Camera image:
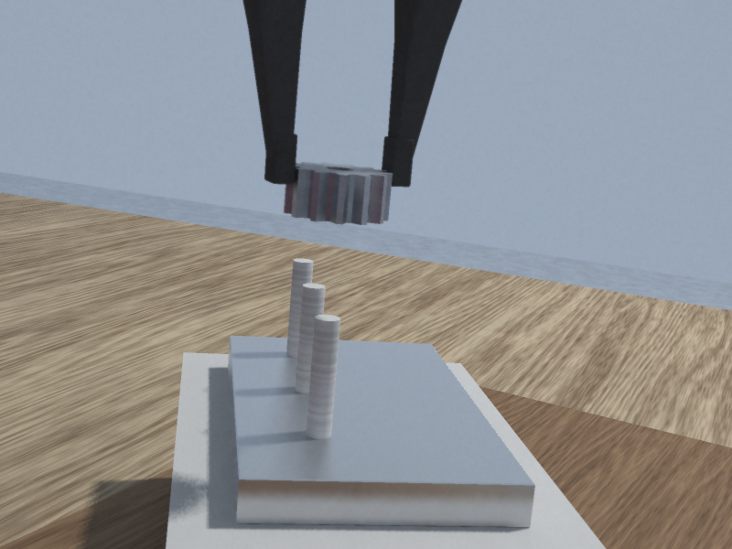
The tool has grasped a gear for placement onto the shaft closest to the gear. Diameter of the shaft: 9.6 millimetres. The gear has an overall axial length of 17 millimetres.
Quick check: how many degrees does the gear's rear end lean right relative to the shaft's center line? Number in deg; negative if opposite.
0
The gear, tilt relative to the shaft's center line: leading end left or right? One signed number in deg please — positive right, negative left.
0
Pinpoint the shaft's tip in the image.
[327, 317]
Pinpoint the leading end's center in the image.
[335, 215]
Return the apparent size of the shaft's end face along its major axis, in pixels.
26 px
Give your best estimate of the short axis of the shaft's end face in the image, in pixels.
6 px
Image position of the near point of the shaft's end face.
[327, 321]
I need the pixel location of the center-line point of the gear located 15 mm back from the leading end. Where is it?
[339, 174]
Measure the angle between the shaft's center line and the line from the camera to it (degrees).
76 degrees
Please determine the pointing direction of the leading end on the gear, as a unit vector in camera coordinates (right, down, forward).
[-0.09, 0.98, 0.20]
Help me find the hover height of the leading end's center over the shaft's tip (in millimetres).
38.6 mm
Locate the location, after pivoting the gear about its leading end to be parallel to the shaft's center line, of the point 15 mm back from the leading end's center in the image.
[339, 174]
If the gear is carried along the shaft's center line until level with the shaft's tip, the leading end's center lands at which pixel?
[327, 317]
